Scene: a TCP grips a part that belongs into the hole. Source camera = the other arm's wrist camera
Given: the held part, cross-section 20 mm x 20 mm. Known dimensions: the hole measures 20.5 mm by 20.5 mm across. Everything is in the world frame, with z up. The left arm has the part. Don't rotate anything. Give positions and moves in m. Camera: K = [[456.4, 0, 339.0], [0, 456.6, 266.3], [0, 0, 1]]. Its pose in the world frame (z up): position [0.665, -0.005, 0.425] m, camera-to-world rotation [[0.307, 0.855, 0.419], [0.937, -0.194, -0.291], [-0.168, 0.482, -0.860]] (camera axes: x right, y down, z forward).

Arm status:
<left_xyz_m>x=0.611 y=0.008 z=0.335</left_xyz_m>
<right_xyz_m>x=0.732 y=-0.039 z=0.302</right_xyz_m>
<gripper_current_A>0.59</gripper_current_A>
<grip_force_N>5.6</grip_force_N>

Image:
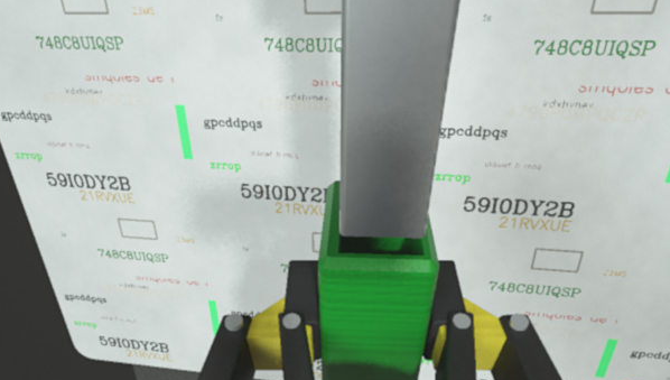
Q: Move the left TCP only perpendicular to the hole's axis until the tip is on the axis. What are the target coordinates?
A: x=0.611 y=0.008 z=0.335
